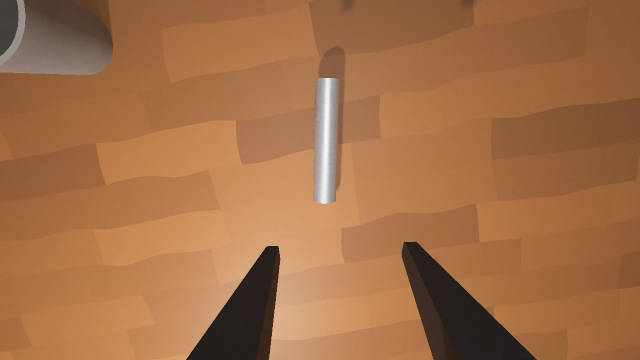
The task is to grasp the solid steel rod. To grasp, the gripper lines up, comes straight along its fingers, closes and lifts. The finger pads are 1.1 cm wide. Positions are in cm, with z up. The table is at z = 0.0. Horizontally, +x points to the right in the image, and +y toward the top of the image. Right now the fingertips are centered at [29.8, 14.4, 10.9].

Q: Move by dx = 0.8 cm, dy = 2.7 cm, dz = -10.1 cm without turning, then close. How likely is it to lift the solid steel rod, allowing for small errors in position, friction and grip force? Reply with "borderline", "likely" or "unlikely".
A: likely

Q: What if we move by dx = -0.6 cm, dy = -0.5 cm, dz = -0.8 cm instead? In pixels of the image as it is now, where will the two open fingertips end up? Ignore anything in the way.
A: [270, 253] and [386, 250]

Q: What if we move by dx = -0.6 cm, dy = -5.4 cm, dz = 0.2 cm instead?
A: [270, 345] and [385, 341]
